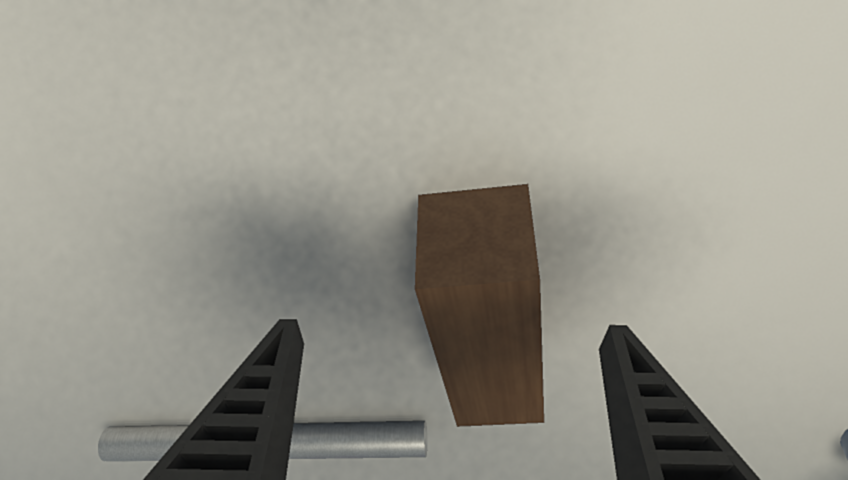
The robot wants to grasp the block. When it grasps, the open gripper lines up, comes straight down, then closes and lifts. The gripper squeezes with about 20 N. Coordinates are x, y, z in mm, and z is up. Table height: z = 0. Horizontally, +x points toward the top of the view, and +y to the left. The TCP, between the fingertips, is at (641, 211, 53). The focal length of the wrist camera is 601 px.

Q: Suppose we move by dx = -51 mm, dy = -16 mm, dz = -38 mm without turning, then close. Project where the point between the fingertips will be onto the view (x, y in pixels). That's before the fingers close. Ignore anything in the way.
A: (496, 314)

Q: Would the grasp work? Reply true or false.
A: true

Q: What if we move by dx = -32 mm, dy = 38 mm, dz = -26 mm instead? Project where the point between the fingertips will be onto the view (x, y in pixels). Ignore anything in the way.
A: (306, 310)

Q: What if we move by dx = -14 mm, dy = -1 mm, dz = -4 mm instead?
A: (452, 348)

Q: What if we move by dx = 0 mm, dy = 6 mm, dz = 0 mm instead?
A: (421, 333)
